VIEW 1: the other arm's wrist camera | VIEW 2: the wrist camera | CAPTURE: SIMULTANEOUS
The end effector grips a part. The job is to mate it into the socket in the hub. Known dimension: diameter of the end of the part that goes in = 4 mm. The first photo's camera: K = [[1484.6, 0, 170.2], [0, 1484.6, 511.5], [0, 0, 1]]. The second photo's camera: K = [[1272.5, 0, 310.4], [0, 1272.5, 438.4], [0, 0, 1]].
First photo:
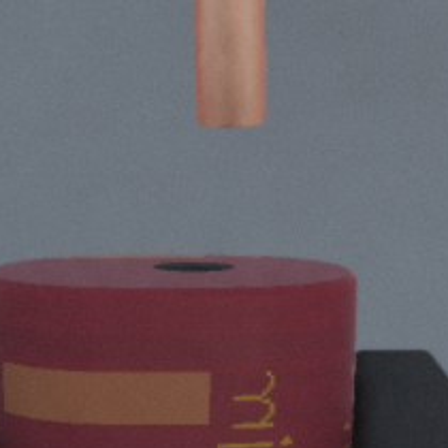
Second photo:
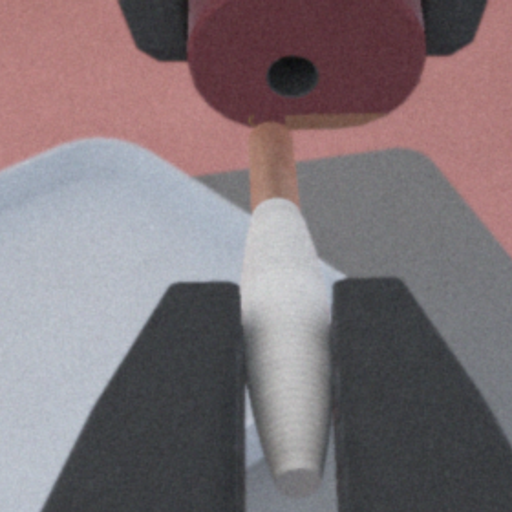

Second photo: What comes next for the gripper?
Tilt the part's back end 2° left and 7° away from the camera, pivoting on its leading end. Move the part 2.2 mm right. Then push it straight in.
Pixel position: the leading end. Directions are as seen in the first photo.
[231, 122]
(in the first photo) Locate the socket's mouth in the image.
[193, 266]
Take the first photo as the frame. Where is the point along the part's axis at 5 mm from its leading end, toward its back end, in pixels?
[229, 32]
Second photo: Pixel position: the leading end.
[270, 139]
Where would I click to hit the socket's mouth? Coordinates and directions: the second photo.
[292, 77]
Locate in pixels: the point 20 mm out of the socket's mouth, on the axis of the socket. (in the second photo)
[298, 235]
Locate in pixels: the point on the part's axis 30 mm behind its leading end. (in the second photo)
[290, 382]
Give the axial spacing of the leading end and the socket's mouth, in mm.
8.3 mm
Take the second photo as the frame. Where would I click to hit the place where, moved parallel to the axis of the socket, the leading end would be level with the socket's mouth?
[268, 77]
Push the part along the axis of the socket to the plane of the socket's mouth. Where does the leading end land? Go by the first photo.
[230, 266]
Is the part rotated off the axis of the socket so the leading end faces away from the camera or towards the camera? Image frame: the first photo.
Away
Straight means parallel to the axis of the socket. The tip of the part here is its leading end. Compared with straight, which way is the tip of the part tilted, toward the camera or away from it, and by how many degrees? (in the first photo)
Away from the camera, 7°
